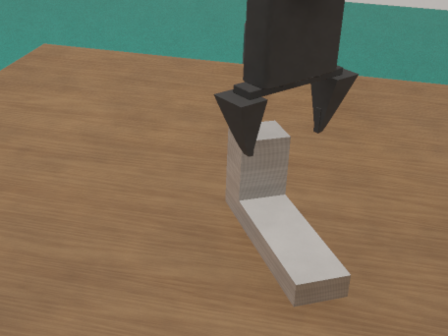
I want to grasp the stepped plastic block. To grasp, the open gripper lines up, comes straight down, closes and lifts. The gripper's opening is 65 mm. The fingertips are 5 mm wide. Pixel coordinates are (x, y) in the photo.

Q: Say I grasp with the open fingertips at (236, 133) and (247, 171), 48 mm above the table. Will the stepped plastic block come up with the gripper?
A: Yes
